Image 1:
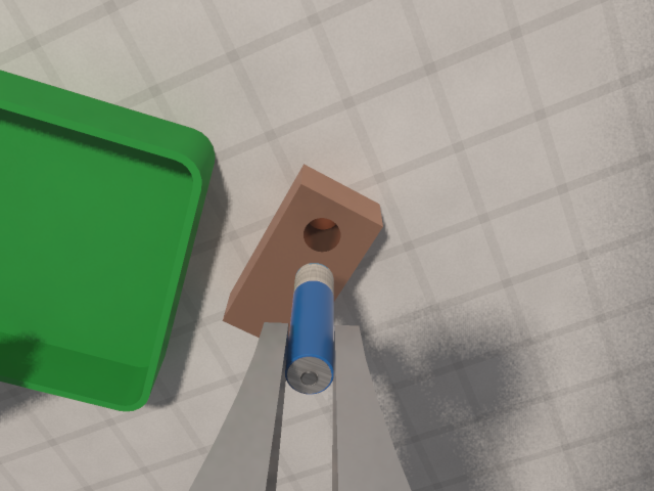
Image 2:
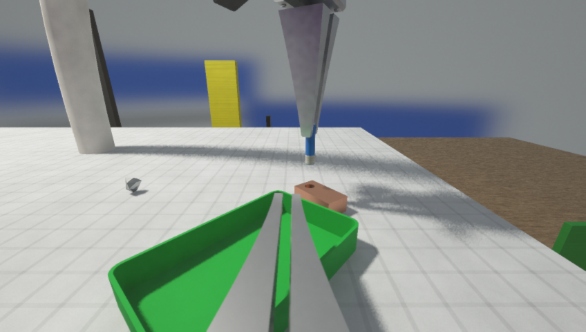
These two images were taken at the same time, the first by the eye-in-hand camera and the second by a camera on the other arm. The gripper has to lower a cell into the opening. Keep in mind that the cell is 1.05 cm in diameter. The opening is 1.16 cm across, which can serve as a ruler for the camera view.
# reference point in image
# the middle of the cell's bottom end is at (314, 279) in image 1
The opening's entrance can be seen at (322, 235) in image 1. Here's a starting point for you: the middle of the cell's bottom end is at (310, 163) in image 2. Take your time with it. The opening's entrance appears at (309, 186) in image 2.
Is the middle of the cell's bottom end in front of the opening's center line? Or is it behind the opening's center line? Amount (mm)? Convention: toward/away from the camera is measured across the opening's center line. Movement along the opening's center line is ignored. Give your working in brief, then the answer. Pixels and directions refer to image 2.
Image 2: tip at (310, 163), opening at (309, 186)
Image 1: tip at (314, 279), opening at (322, 235)
Let g be the gap along the axis, d the offset away from image 2's camera, and s the offset to the right in image 2
s ≈ -0.4 mm
In image 2 it looks 25.2 mm out along the axis: 0.91 g + 0.41 d = 25.2
In image 1 it looks -1.5 mm across the axis (right is positive): 0.93 d + 0.36 s = -1.5
Solving: g = 28.3 mm, d = -1.5 mm
Answer: in front, 1.5 mm
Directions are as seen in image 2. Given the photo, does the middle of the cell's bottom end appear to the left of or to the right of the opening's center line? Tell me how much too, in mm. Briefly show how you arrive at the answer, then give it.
Tip at (310, 163), opening at (309, 186)
Gap along the axis ≈ 28.3 mm
Pushed straight in, it lands at (309, 186)
Its miss has a component of 0.3 px to the left
Scale that way ≈ 0.86 px/mm
Offset = 0.3 / 0.86 = 0.3 mm
Answer: left, 0.3 mm
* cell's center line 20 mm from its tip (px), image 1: (312, 317)
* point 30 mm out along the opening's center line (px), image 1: (319, 282)
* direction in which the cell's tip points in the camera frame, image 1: [0.01, -0.42, 0.91]
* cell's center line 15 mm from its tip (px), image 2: (310, 150)
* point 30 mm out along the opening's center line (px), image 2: (310, 161)
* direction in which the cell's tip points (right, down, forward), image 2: [0.01, 0.95, 0.32]
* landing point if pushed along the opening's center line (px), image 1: (317, 235)
